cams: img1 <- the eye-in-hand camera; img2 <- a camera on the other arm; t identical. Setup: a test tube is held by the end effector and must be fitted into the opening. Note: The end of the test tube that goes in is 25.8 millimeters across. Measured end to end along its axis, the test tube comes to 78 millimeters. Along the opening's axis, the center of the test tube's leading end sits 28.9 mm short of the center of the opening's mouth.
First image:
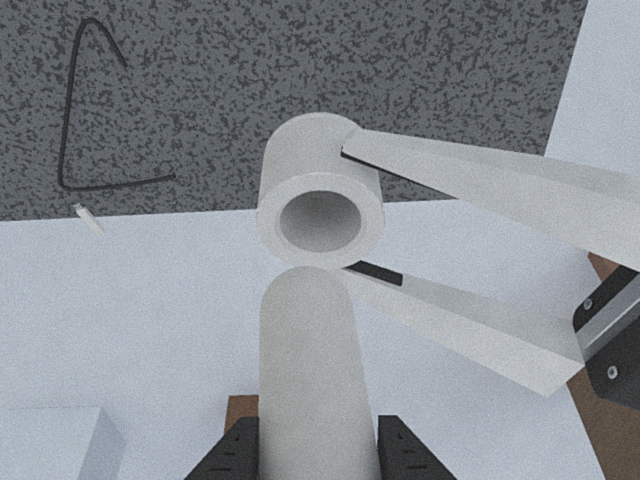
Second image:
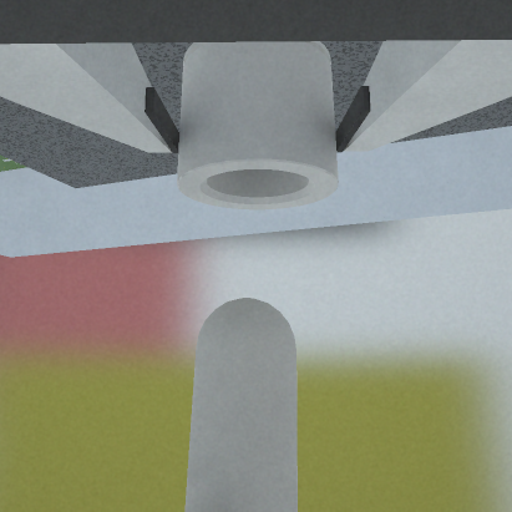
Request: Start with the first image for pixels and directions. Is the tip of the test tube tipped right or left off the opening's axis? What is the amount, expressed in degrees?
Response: Left, 4°
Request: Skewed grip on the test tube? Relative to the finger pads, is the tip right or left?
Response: Left
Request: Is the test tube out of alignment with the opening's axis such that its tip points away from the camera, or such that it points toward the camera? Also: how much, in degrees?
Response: 0°
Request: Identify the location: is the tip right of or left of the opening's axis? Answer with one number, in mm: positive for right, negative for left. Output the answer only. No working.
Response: -5.3
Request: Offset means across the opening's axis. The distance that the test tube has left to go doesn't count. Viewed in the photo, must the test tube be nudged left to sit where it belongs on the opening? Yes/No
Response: No
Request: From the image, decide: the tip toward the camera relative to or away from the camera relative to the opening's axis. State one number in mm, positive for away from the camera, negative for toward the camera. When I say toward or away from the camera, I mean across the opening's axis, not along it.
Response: -4.5
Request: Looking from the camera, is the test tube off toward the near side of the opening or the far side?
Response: Near side
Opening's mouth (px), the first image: (320, 226)
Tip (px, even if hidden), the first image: (303, 279)
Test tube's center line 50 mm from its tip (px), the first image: (317, 442)
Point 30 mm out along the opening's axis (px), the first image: (321, 292)
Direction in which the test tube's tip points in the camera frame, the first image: [-0.08, -0.67, 0.74]
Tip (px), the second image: (247, 299)
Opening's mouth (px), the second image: (257, 188)
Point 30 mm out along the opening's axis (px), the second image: (258, 300)
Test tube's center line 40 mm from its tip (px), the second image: (242, 473)
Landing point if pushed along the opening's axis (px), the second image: (248, 195)
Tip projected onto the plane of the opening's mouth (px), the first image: (304, 216)
